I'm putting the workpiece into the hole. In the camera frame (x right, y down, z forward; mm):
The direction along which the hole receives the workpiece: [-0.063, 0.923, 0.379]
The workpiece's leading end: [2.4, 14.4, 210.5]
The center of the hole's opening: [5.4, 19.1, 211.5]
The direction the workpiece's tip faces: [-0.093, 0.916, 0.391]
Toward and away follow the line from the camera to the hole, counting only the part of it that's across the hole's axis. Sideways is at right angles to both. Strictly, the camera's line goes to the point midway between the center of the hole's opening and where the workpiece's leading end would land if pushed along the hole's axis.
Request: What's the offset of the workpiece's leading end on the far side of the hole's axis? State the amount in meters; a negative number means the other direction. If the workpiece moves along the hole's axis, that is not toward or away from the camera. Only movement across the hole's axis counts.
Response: 0.001
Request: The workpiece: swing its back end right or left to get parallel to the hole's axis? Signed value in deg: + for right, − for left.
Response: -2
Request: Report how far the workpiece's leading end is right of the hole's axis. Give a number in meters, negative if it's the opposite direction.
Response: -0.003
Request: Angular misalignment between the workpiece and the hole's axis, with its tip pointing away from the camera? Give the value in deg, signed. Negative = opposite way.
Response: 1
